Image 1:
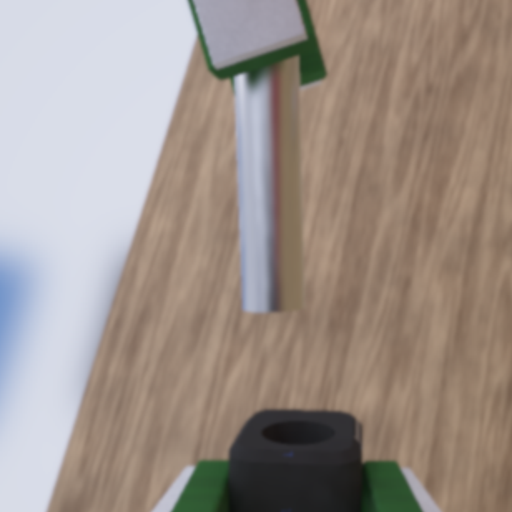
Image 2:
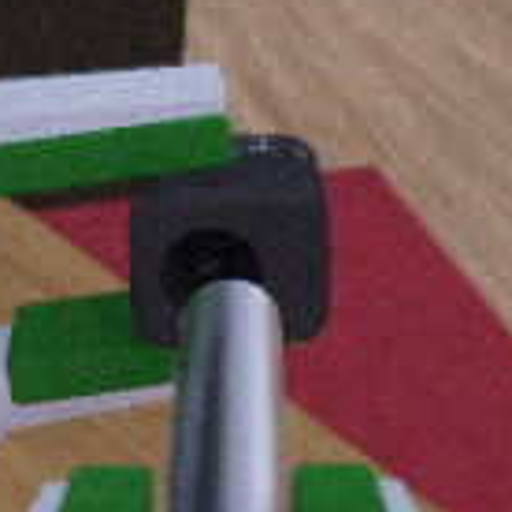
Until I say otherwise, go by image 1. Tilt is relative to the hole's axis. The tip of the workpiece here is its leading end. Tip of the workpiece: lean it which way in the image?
Left
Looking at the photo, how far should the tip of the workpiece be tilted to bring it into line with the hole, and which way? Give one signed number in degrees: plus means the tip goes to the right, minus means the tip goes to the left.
-1.8°
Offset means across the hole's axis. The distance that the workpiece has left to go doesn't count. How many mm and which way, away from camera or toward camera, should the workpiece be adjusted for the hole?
3.0 mm toward the camera.
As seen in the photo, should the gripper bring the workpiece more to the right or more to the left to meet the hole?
It should bring it more to the right.
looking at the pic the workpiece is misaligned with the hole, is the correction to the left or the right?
to the right
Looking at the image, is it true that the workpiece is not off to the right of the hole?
Yes
